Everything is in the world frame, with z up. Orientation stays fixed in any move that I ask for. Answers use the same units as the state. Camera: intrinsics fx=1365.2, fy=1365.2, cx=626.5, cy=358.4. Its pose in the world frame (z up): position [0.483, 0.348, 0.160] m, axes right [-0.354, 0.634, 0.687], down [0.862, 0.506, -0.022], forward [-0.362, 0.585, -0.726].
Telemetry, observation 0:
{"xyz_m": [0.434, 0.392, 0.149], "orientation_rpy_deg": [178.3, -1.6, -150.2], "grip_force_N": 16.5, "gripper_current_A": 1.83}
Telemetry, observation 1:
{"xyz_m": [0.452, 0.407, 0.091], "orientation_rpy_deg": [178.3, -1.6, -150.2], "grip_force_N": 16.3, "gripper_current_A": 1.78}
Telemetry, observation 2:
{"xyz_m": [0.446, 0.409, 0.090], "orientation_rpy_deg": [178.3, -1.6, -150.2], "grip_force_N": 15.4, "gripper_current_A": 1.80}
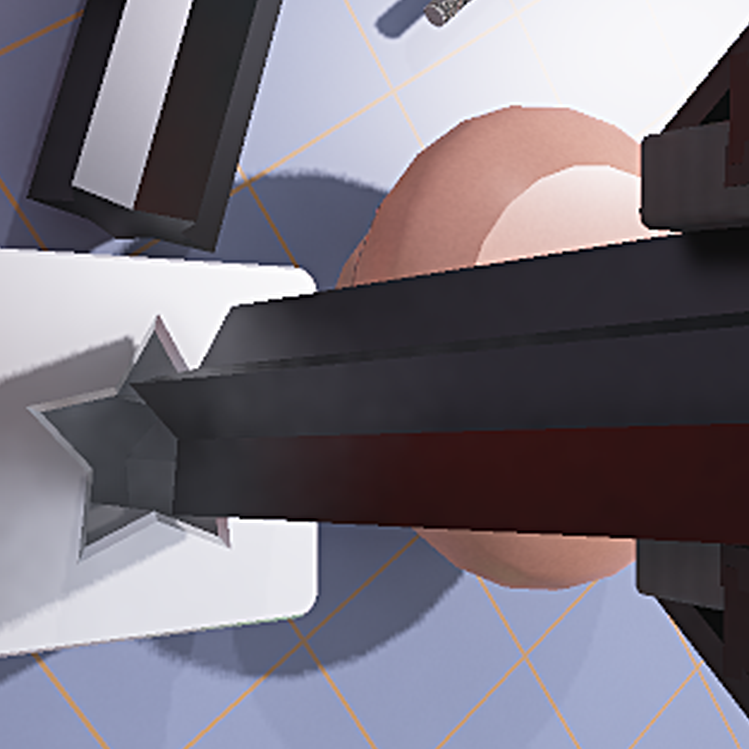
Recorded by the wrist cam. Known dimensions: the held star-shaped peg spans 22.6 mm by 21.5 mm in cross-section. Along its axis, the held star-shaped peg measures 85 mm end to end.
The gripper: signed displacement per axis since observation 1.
[-0.006, 0.002, -0.001]

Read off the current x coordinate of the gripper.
0.446

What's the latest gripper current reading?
1.80 A

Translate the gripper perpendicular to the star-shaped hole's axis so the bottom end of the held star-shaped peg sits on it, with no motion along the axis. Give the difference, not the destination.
[0.005, -0.003, 0.000]
